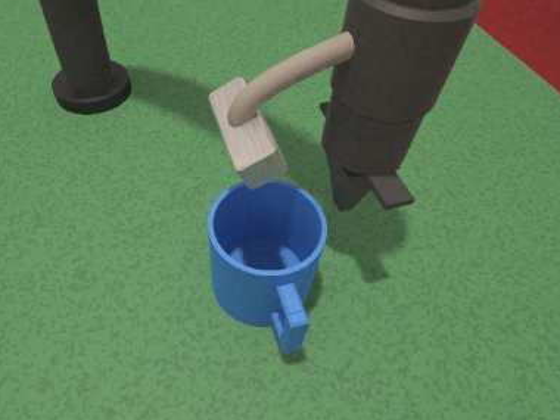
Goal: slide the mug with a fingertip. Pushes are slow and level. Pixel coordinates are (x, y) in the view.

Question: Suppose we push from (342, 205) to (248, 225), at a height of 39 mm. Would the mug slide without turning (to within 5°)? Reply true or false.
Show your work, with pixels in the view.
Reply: In the view, it goes mostly left.
The center of mass is at (265, 264).
The push's line passes above the center of mass.
Pushing left, above the center of mass, turns it counterclockwise.
Answer: false
